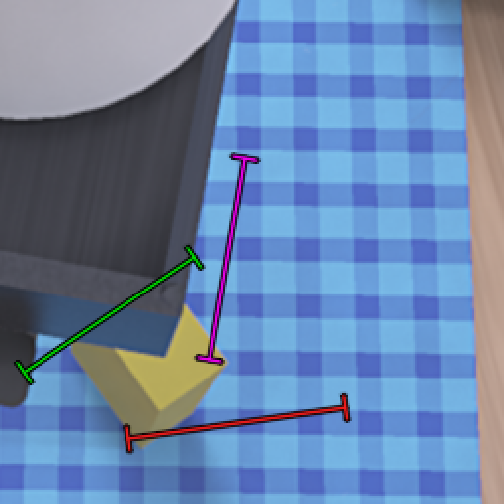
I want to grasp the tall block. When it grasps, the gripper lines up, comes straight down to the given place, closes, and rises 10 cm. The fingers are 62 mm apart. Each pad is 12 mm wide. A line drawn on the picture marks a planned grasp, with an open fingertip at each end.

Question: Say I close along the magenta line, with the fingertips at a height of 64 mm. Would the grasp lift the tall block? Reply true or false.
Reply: false
